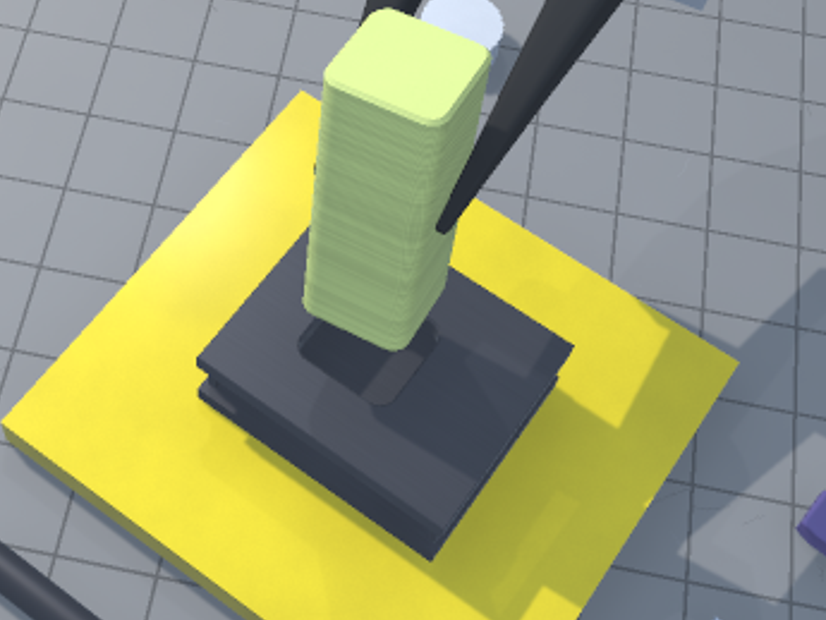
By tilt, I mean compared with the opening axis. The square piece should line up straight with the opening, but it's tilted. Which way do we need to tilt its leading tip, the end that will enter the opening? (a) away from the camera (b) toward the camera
a
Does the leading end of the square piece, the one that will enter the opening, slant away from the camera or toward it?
toward
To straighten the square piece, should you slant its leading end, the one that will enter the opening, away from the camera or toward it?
away
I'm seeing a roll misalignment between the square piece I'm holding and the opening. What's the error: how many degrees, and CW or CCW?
6° CCW
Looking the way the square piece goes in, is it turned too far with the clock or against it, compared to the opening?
Against it
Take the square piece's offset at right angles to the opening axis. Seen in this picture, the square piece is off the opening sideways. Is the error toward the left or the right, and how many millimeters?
Toward the left, 1.5 mm
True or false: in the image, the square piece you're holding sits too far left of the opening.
True
